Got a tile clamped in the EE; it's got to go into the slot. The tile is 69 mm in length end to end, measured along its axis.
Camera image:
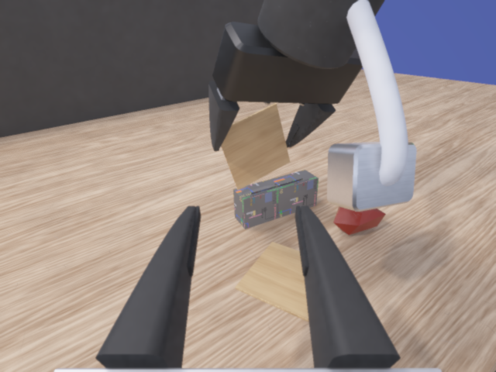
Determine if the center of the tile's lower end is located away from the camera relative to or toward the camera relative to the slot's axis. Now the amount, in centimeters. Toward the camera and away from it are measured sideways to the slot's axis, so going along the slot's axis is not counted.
Can't tell exactly from this view: probably between 1.3 cm toward and 0.3 cm toward. I'd look again from closer, or from another side.
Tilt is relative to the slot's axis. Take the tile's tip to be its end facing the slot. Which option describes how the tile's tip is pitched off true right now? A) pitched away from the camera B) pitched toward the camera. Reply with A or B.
A
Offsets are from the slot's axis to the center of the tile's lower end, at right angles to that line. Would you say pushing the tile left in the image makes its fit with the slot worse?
Yes
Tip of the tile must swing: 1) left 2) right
1
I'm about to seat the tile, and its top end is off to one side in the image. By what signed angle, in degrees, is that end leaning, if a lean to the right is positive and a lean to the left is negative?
-13°
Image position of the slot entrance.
(277, 186)
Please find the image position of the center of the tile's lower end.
(264, 175)
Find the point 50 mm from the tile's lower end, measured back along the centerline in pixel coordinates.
(252, 135)
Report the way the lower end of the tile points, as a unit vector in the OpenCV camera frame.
[0.27, 0.78, 0.57]
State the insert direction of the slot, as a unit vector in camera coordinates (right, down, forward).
[0.03, 0.88, 0.48]
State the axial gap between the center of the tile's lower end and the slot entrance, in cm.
1.5 cm
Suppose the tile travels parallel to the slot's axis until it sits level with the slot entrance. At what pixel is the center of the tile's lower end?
(264, 188)
